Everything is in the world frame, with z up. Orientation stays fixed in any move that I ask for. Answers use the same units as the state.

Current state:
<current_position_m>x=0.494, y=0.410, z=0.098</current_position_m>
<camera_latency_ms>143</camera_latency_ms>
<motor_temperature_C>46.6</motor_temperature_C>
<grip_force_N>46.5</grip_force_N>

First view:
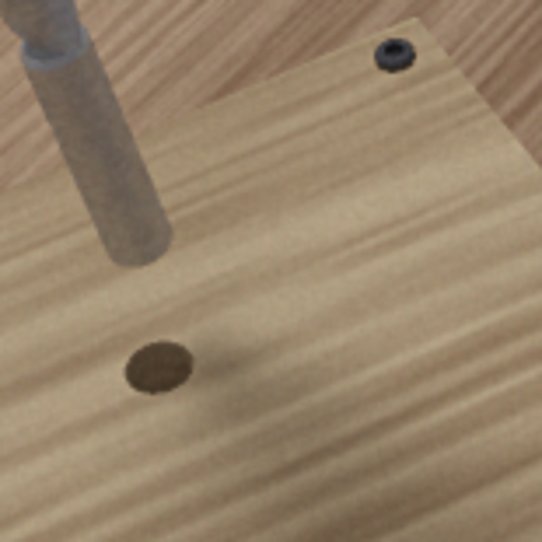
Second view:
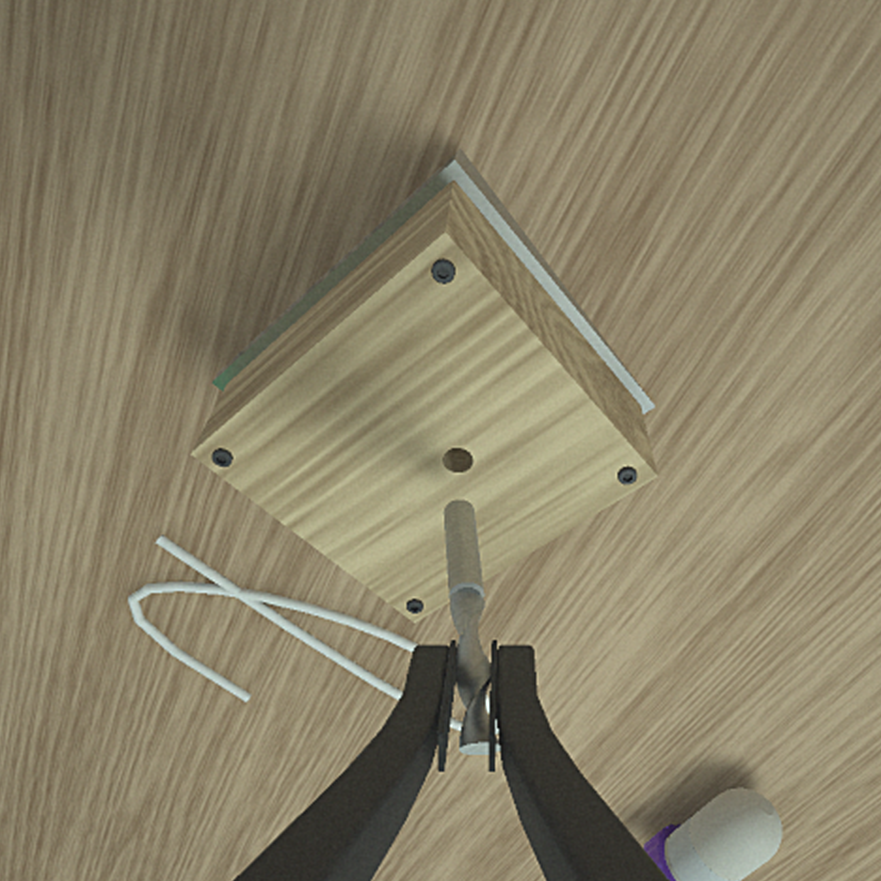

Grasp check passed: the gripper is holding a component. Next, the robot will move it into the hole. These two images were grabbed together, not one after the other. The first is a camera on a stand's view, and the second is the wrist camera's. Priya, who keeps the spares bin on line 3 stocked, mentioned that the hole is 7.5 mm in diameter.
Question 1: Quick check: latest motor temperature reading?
46.6 C

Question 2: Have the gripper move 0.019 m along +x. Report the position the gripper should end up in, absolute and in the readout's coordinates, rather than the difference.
x=0.513, y=0.410, z=0.098
